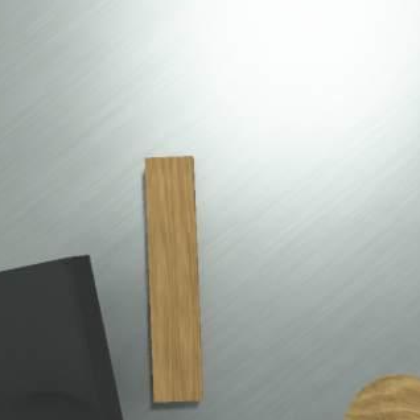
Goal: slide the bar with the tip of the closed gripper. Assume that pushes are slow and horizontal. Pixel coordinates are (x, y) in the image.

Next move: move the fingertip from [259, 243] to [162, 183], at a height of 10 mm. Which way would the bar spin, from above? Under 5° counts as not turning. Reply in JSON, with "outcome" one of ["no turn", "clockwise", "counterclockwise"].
{"outcome": "counterclockwise"}
